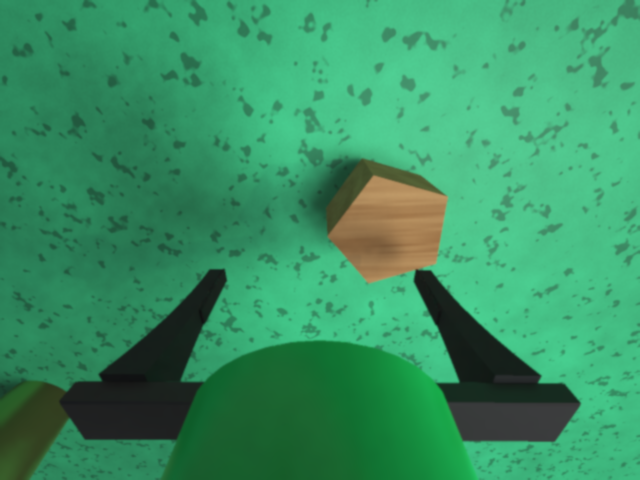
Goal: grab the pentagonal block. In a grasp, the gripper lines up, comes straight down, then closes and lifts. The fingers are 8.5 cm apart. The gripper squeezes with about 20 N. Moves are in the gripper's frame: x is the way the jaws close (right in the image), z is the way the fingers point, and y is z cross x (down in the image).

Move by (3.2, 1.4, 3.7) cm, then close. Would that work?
No

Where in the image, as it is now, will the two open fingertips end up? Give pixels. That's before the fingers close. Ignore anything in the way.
(302, 258) and (445, 258)

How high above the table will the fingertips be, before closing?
2.2 cm

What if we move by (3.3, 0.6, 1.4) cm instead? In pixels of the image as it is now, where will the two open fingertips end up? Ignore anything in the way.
(301, 269) and (468, 270)

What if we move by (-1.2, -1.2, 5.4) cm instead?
(231, 206) and (371, 207)

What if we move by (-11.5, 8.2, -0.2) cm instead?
(48, 392) and (194, 393)

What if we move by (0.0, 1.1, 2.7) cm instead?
(243, 262) and (396, 263)

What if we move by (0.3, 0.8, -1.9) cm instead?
(221, 317) and (431, 318)

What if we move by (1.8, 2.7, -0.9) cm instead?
(267, 332) and (449, 333)

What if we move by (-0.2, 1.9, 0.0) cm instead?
(227, 307) and (402, 308)

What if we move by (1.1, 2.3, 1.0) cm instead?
(259, 300) and (421, 300)
